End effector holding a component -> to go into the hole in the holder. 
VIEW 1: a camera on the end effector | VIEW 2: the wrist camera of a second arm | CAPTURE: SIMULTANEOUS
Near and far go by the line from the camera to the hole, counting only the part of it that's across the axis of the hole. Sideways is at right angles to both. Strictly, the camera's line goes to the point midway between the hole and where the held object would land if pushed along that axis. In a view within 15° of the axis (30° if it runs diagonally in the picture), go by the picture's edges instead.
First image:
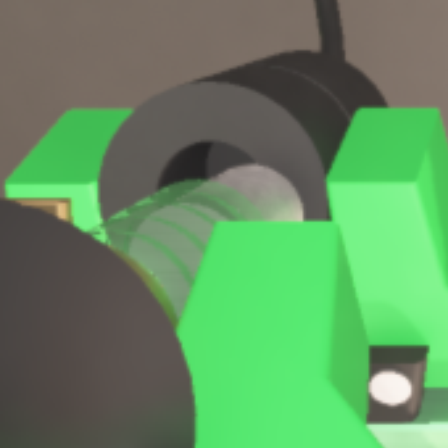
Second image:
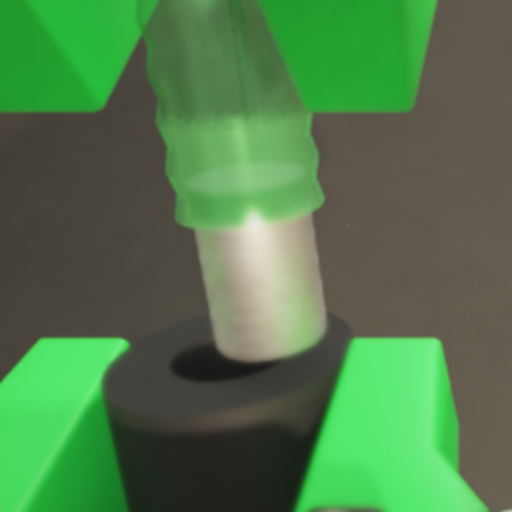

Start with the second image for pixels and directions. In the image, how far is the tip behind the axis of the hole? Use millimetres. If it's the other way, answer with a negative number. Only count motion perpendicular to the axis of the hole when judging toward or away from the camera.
-3.4
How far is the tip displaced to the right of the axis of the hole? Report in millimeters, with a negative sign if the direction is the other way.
4.0
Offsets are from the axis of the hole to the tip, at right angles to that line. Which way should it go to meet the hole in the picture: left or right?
Left
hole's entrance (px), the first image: (212, 196)
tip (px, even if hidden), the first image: (253, 214)
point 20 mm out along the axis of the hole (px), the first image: (129, 246)
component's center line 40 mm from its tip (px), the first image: (57, 355)
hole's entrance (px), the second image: (233, 353)
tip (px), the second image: (273, 337)
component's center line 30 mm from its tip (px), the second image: (224, 39)
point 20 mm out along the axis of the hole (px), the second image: (202, 169)
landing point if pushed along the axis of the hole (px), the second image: (276, 359)
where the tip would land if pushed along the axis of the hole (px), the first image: (261, 208)
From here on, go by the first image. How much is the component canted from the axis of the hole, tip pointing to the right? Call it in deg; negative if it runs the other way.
0.5
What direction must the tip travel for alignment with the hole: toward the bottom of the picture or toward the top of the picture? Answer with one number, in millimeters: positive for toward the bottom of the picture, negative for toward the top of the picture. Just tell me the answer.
-1.2
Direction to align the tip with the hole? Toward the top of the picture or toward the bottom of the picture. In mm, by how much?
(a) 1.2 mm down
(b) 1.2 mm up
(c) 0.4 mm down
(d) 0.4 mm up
b
